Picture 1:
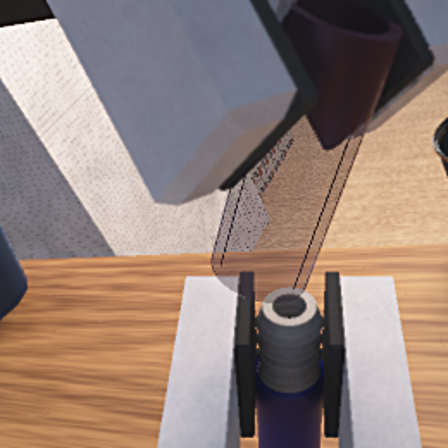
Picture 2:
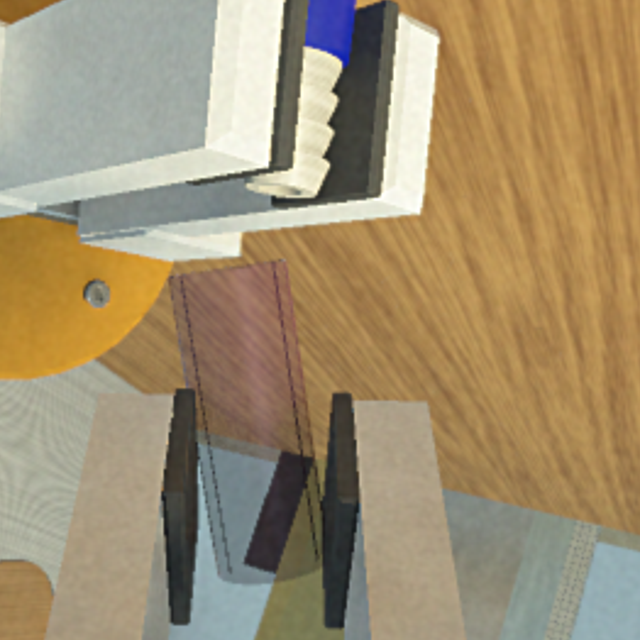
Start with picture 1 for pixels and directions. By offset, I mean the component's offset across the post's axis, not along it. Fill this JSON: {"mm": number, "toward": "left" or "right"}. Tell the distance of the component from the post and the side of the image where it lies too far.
{"mm": 4, "toward": "left"}
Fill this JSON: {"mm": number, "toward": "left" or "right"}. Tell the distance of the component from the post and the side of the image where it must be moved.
{"mm": 4, "toward": "right"}
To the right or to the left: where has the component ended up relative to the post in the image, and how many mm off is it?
To the left, 4 mm
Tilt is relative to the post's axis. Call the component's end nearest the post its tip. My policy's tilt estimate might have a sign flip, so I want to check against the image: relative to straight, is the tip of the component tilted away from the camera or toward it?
The tip is tilted toward the camera.
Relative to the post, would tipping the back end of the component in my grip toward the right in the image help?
No
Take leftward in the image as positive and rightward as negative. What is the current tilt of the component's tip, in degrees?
16.2°
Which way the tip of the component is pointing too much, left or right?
It points too much to the left.
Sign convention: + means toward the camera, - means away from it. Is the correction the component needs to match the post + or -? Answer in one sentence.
The correction is -.
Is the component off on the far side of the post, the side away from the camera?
No
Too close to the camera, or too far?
Too close.
